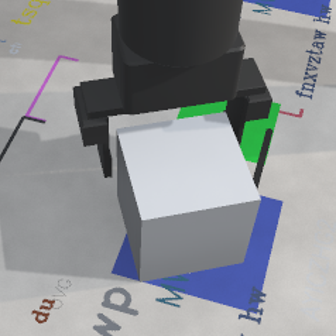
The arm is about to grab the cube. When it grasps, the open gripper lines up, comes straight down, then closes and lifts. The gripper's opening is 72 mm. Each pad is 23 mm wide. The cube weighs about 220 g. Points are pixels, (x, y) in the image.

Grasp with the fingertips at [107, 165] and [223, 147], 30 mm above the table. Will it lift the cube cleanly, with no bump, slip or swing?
Yes
